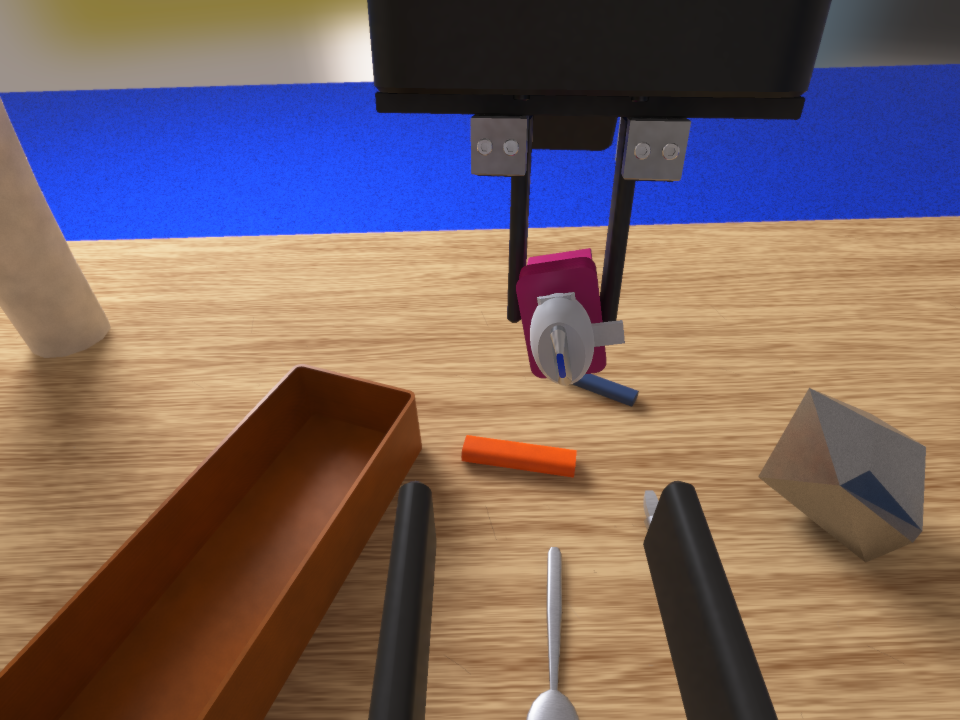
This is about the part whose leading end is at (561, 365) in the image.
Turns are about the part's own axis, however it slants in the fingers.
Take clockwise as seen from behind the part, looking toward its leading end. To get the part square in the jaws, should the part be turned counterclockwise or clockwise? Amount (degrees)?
12° counterclockwise

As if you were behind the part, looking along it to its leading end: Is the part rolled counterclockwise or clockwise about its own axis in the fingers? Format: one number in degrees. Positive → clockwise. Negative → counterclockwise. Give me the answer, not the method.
+12
